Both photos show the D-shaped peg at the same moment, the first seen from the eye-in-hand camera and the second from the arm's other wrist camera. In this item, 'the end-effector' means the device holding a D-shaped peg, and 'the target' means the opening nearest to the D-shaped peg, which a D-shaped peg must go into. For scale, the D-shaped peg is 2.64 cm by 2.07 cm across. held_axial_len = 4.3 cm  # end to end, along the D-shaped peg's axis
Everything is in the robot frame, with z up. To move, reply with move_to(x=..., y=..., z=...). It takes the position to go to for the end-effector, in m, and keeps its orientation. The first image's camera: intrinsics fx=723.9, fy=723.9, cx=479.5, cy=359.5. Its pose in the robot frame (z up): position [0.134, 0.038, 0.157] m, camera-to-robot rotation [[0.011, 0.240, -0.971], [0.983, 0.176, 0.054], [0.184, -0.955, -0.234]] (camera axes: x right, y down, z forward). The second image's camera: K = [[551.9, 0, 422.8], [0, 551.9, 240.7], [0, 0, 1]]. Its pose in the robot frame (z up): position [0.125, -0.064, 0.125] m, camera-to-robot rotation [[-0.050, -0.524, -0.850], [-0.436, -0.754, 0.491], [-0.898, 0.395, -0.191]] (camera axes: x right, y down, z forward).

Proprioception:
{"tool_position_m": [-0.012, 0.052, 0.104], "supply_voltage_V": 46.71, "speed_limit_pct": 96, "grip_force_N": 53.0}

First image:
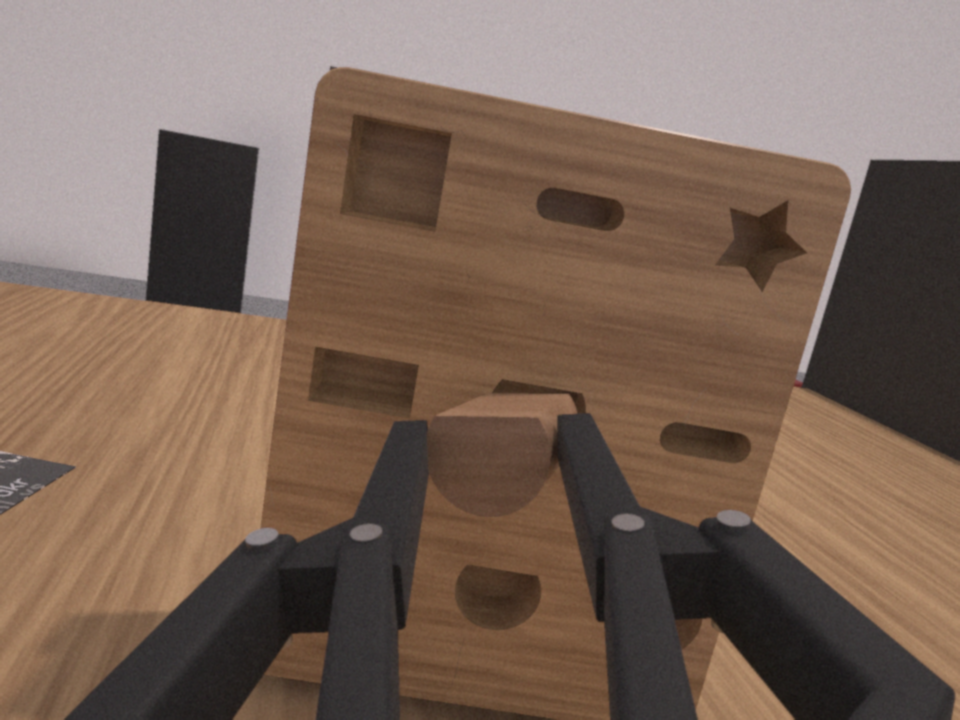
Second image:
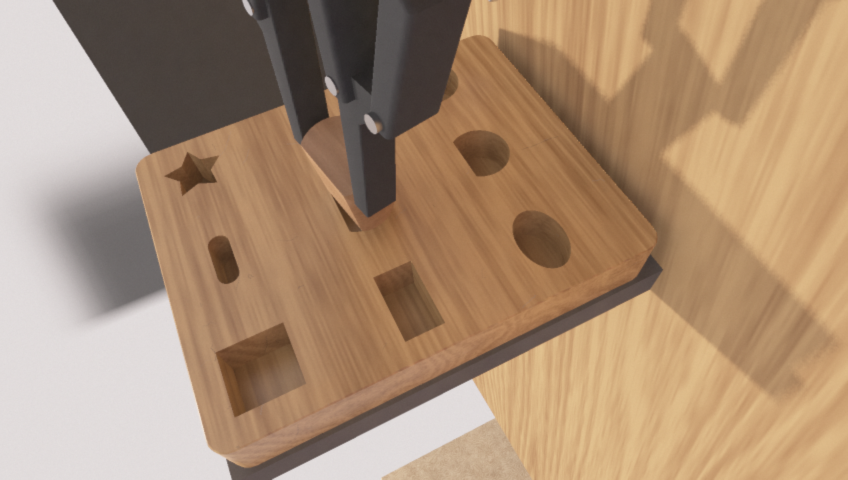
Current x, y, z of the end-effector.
[-0.012, 0.052, 0.104]
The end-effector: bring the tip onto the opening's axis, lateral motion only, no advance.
move_to(x=-0.012, y=0.055, z=0.105)
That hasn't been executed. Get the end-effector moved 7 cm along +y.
move_to(x=-0.012, y=0.122, z=0.104)
